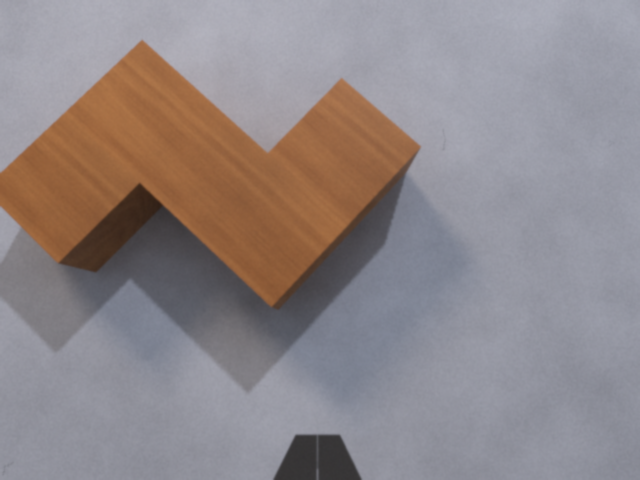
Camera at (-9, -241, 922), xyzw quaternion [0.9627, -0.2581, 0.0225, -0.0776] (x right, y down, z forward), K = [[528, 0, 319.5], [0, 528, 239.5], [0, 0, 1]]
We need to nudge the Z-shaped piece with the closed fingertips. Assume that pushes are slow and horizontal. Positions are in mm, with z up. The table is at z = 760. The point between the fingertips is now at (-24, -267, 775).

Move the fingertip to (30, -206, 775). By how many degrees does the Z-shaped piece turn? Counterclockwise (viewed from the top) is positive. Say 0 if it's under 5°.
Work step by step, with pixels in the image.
The push goes from (317, 441) to (373, 154).
In the image, it goes mostly up.
The center of mass is at (212, 179).
The push's line passes right of the center of mass.
Pushing up, right of the center of mass, turns it counterclockwise.
Answer: 16
